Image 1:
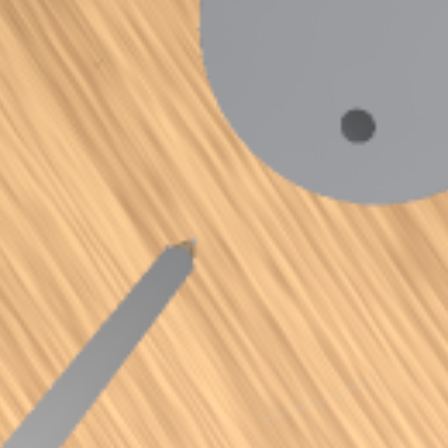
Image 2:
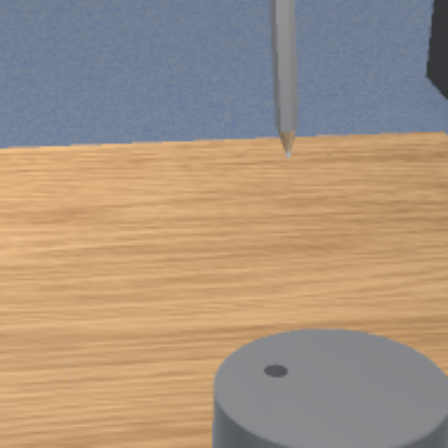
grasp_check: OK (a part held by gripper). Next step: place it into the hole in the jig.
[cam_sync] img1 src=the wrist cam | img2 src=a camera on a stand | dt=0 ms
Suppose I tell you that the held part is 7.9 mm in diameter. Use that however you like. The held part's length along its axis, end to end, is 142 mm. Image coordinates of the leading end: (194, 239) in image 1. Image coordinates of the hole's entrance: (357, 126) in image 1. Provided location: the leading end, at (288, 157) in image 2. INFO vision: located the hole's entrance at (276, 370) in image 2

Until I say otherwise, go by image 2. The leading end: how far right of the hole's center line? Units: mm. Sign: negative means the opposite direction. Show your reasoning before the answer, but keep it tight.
Leading end at (288, 157), hole at (276, 370)
Gap along the axis ≈ 83.8 mm
Pushed straight in, it lands at (278, 369)
Its miss has a component of 2.0 px right
Scale that way ≈ 2.69 px/mm
Offset = 2.0 / 2.69 = 0.7 mm
Answer: 0.7

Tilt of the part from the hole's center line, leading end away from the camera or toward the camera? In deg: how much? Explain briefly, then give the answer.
If it were straight, the part would be seen about 68° from end-on
It's seen about 57° from end-on
Its tail end leans 68 - 57 = 11° toward the camera, so its leading end points away from the camera
Answer: Away, 11°
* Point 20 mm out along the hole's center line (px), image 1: (325, 149)
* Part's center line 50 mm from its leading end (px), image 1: (110, 346)
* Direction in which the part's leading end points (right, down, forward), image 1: [0.44, -0.41, 0.80]
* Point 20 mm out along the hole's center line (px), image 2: (278, 323)
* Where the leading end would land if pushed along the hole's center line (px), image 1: (353, 124)

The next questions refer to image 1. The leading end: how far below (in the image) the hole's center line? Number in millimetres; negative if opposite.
-0.2
